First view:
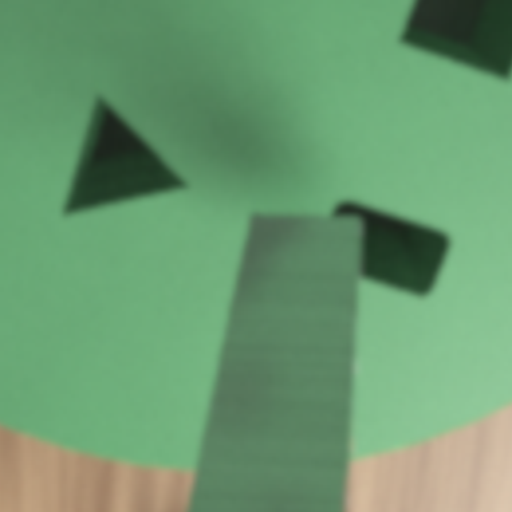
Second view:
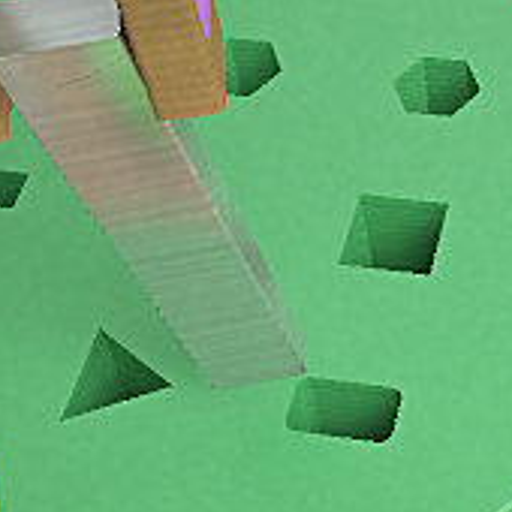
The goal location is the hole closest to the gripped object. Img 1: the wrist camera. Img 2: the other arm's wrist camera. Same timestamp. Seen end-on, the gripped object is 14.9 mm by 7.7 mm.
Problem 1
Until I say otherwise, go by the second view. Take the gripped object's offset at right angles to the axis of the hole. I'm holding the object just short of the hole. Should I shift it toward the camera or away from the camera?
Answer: I should shift it toward the camera.
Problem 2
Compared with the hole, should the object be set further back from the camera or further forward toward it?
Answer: Further forward
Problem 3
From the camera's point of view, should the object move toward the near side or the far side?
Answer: Toward the near side.
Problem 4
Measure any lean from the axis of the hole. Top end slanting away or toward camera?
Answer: toward
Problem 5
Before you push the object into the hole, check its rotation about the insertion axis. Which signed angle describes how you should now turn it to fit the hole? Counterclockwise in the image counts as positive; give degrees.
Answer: -18.1°
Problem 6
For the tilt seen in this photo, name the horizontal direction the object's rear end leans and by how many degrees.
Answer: Left, 6.5°
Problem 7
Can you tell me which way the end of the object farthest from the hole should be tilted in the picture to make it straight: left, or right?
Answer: Right
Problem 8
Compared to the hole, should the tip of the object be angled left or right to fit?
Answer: Left.
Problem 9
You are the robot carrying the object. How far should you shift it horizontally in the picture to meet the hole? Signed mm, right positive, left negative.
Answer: +11 mm
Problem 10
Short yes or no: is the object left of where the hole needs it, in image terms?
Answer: Yes
